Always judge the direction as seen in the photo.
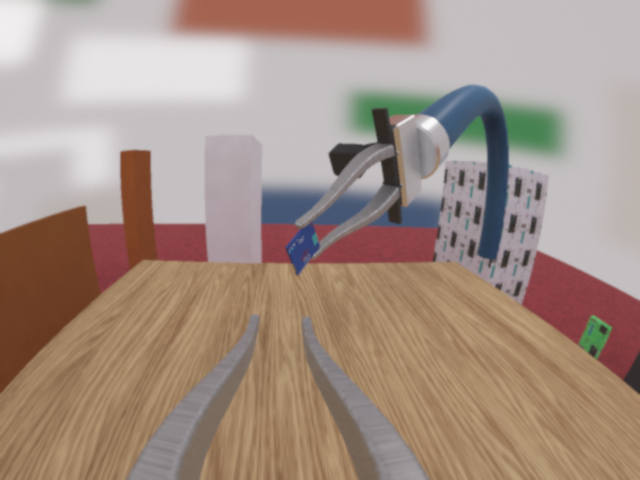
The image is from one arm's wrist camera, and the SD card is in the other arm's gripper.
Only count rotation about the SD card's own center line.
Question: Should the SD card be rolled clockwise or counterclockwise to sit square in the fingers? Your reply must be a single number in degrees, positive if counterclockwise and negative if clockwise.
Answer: 0

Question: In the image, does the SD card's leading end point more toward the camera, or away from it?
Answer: Toward
